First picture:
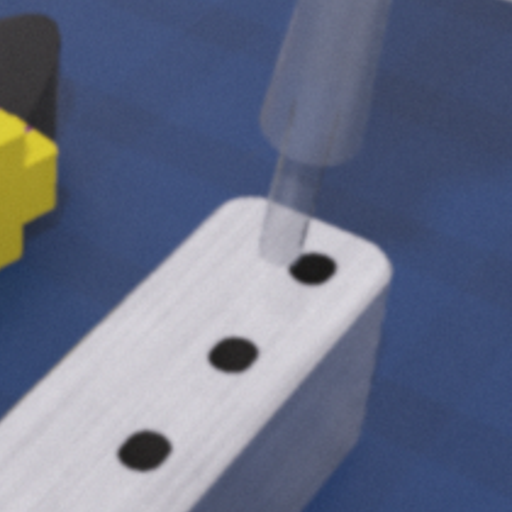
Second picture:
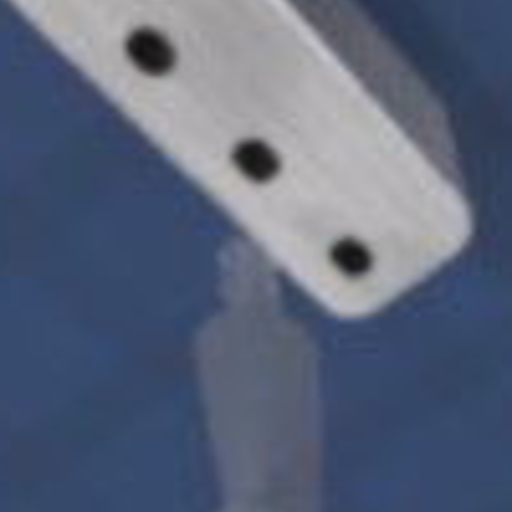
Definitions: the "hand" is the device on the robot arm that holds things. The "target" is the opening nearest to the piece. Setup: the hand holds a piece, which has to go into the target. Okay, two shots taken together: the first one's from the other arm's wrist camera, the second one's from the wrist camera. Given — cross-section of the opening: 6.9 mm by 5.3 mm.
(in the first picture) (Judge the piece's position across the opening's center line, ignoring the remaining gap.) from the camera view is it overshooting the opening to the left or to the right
to the right

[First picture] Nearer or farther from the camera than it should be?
nearer

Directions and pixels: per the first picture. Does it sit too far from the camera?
No.

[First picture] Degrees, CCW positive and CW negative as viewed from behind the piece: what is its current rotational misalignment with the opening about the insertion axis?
28°

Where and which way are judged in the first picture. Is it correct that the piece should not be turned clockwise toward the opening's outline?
No

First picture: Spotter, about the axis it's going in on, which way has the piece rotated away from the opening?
Counterclockwise

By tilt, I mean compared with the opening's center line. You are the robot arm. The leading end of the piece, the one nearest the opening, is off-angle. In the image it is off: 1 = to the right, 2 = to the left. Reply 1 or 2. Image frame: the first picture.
2

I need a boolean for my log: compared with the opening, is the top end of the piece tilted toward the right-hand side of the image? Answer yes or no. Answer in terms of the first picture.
yes

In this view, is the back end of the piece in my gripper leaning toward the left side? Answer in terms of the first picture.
No

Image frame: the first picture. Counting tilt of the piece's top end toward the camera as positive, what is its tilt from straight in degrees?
-4°

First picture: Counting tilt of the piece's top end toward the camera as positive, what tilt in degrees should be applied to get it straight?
4°
